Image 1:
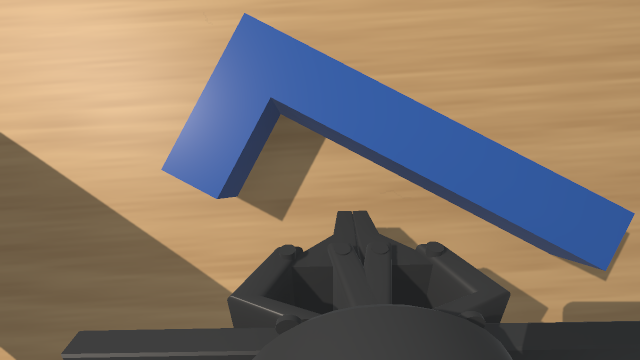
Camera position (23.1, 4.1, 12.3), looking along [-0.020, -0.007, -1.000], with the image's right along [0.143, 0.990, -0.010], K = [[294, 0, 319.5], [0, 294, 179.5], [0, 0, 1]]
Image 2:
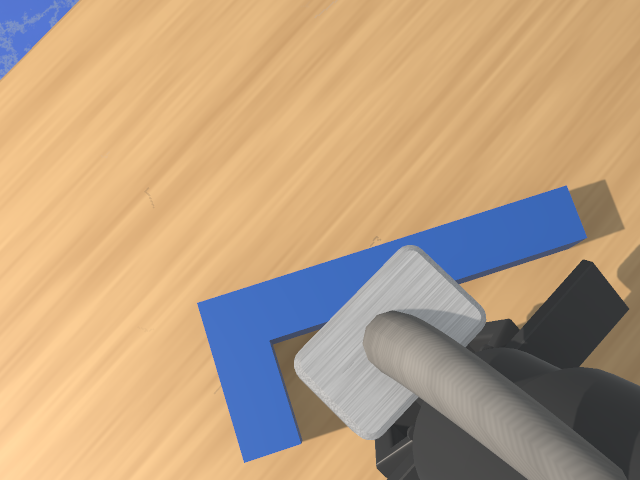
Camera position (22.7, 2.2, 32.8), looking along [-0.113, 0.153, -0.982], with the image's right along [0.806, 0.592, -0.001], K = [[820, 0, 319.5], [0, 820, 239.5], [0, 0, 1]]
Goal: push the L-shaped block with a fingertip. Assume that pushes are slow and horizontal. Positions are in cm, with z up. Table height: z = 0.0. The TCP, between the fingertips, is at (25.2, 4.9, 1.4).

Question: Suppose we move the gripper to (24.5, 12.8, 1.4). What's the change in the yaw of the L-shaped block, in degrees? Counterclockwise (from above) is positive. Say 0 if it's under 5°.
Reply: 17
